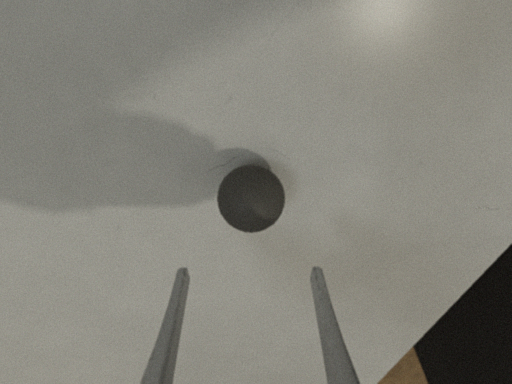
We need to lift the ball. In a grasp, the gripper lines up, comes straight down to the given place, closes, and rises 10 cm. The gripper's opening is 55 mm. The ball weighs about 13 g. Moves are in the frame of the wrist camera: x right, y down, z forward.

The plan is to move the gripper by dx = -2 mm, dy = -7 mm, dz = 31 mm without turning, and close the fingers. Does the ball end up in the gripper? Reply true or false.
false
